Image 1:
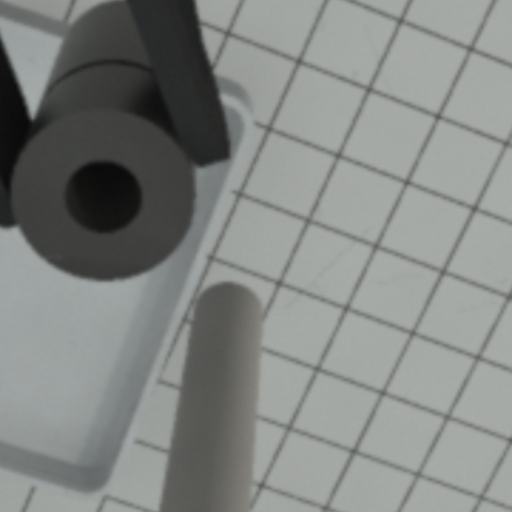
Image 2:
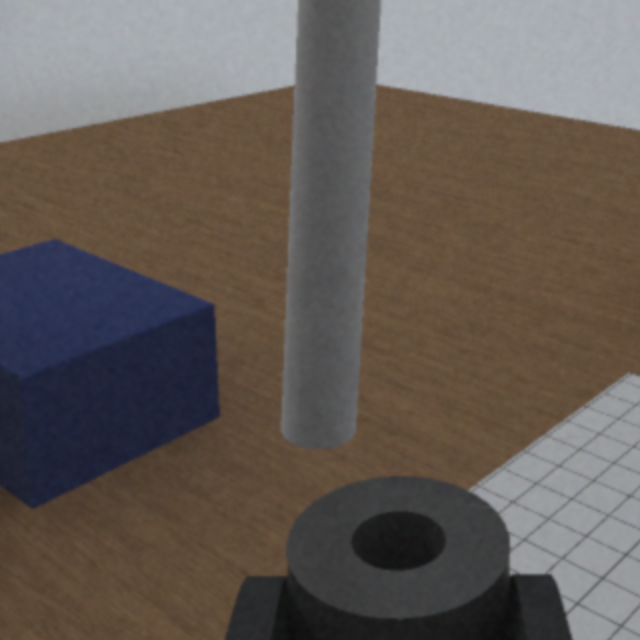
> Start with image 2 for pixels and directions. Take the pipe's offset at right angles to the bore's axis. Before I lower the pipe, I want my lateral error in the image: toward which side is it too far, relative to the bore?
The left.
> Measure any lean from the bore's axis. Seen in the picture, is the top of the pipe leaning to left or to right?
right
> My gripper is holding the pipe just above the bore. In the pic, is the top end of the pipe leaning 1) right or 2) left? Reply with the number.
1
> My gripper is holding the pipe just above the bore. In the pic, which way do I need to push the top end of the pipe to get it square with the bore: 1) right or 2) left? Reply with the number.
2
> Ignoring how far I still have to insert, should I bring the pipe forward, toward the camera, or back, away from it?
I should bring it forward.
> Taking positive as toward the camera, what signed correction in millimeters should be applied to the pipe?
+16 mm
